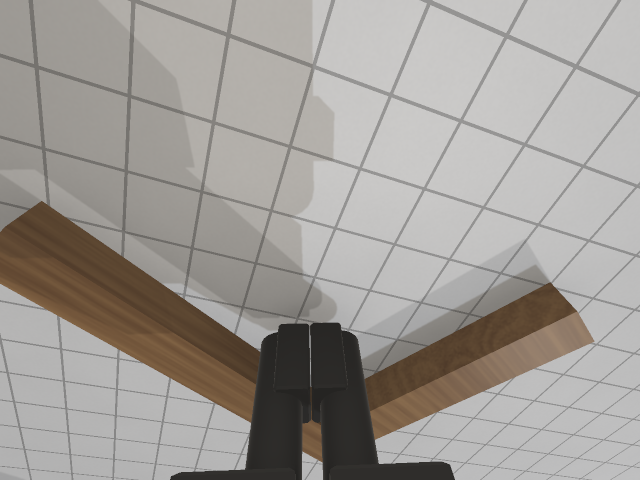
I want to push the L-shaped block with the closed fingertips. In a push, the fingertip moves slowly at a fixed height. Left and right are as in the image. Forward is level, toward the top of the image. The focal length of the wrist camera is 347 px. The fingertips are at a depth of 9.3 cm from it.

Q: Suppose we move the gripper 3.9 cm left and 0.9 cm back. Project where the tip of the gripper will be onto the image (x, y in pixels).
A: (171, 366)

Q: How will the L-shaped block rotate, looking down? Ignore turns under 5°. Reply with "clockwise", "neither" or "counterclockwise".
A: counterclockwise

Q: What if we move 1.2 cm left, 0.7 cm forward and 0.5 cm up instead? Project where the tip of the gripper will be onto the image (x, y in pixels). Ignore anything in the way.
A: (261, 339)
